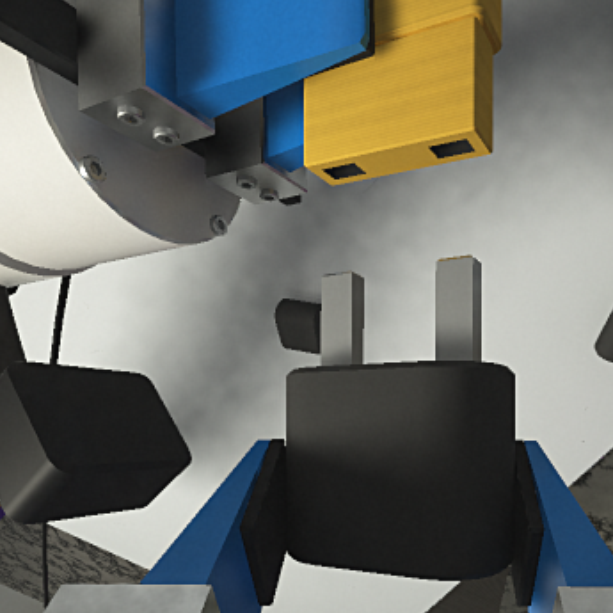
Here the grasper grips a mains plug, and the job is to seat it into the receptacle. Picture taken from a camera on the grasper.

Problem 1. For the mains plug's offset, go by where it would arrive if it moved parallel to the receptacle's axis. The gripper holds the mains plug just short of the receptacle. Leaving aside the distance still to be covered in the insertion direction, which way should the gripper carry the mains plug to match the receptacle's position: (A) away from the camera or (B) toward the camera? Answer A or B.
A
